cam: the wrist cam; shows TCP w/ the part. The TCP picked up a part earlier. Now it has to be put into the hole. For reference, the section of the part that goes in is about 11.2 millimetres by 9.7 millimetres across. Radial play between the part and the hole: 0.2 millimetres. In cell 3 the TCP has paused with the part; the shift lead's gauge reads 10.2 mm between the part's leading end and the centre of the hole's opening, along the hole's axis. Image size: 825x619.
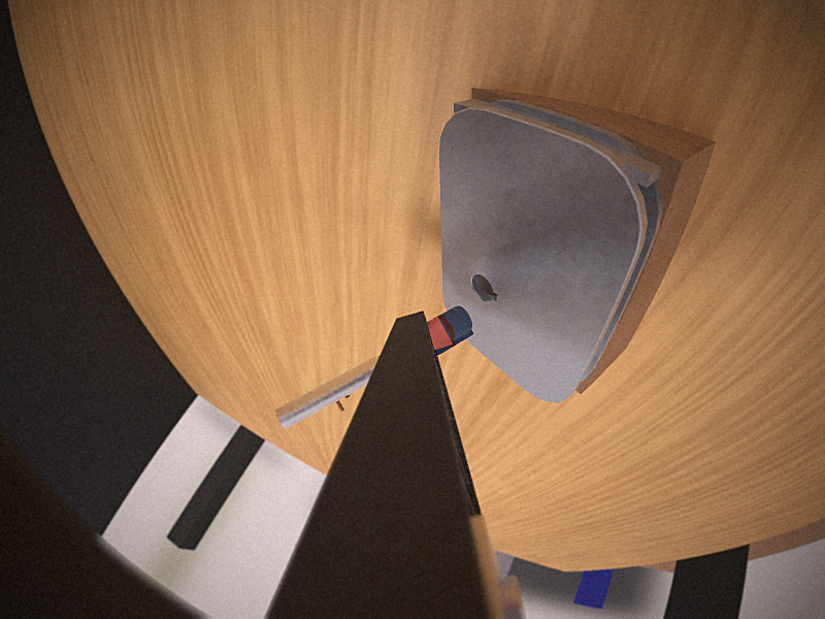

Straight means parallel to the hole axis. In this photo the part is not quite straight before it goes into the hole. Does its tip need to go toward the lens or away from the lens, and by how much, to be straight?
Away from the lens, 3°
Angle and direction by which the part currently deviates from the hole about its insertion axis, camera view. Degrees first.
37° clockwise
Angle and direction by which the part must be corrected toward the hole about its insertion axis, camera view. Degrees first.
37° counterclockwise
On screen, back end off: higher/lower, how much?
Higher, 5°
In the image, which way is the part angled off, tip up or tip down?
Tip down
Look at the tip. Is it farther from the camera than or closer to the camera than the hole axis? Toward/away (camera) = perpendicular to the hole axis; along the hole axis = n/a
farther
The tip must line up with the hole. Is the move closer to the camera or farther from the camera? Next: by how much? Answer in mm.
4.2 mm closer
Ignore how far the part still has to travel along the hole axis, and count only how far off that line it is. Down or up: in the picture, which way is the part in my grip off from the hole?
down
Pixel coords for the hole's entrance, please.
(481,287)
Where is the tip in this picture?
(463,318)
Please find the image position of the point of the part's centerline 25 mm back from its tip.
(401,353)
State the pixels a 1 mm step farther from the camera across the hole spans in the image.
1.6
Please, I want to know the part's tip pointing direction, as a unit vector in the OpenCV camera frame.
[0.84, -0.44, 0.32]
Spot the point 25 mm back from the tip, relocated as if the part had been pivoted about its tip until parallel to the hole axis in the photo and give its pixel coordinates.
(405,358)
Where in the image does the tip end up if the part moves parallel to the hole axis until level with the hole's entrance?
(484,303)
